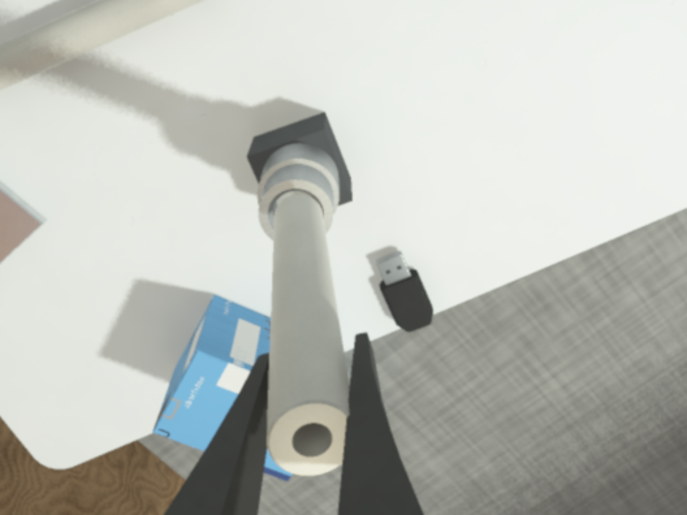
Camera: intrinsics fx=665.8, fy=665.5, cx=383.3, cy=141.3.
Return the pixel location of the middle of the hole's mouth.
(295, 214)
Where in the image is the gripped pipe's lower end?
(298, 217)
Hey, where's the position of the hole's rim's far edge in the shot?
(293, 235)
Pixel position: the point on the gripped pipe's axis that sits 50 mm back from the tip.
(303, 291)
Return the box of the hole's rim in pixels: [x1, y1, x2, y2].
[272, 193, 319, 235]
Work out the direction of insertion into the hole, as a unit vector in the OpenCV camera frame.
[-0.07, -0.32, 0.94]
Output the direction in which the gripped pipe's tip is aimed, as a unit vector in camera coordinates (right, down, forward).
[-0.14, -0.27, 0.95]
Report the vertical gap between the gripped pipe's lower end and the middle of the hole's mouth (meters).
0.0125 m
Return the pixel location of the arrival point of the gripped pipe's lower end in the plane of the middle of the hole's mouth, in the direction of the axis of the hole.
(300, 201)
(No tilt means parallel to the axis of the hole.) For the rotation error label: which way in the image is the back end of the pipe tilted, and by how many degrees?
Right, 4°
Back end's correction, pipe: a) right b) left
b
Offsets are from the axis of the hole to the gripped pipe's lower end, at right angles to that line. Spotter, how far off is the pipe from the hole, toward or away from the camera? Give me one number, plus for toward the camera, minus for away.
+4.9 mm
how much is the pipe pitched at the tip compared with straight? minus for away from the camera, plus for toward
-4°
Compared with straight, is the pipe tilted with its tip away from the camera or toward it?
It's tilted with its tip away from the camera.
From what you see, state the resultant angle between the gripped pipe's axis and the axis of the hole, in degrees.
5 degrees
